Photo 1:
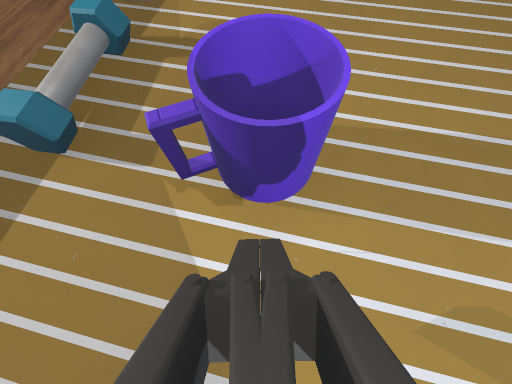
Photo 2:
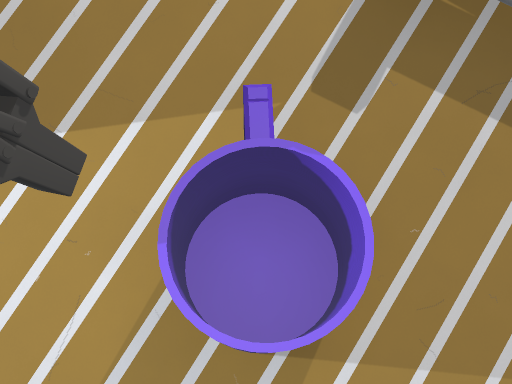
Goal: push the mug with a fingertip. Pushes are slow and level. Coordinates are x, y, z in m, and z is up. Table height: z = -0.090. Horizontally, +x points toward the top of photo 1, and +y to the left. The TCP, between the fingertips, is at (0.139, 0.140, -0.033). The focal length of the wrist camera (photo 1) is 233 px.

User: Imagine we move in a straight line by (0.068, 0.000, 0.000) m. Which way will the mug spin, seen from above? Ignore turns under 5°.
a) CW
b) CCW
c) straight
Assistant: c

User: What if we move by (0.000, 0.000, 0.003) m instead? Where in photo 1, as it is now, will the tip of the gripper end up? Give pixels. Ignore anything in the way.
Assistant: (259, 261)

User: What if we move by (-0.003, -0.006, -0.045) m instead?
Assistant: (269, 277)

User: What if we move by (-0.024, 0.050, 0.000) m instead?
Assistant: (144, 320)

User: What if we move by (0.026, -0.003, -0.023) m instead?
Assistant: (265, 222)

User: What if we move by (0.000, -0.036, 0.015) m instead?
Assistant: (348, 256)

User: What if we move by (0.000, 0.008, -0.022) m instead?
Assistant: (246, 267)

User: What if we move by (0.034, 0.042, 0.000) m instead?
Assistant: (180, 196)

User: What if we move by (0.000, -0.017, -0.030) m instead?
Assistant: (289, 269)
